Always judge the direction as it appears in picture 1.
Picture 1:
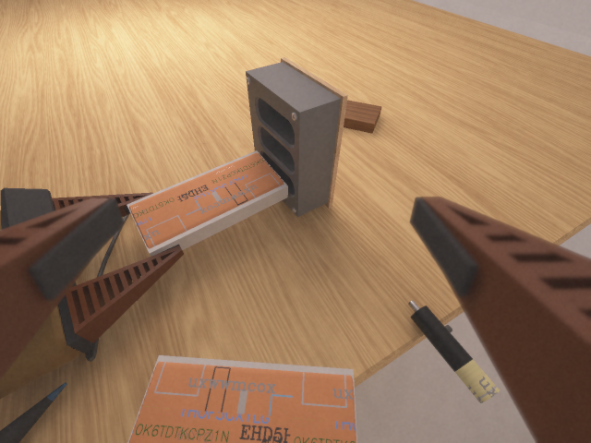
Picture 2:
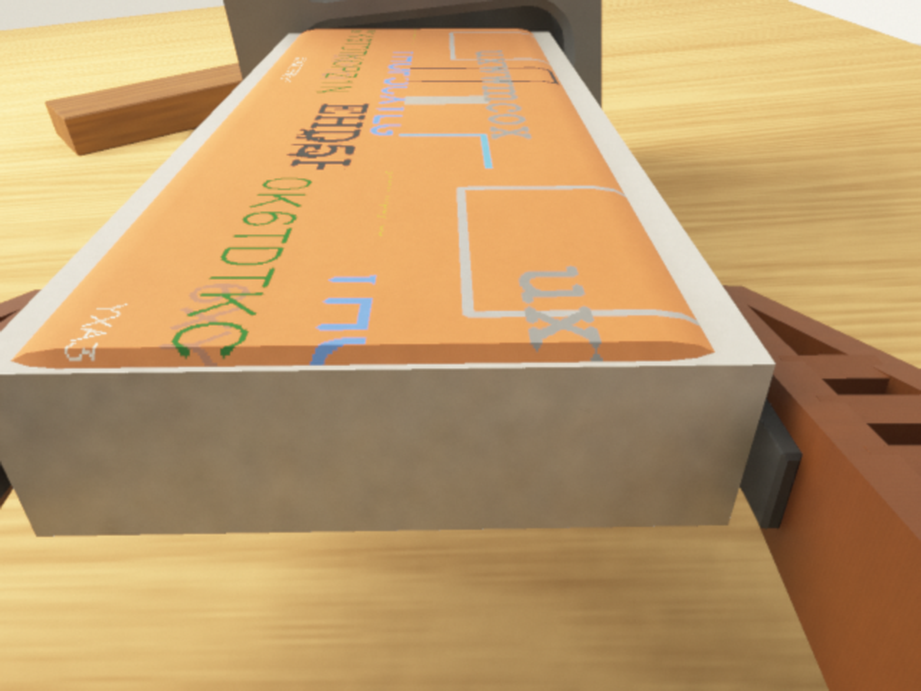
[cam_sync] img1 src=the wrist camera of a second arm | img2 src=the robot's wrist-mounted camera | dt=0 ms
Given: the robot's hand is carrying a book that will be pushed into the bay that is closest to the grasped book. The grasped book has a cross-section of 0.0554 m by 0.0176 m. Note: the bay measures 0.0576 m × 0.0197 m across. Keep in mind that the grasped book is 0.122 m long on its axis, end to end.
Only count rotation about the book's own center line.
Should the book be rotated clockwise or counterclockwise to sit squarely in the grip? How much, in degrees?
0 degrees
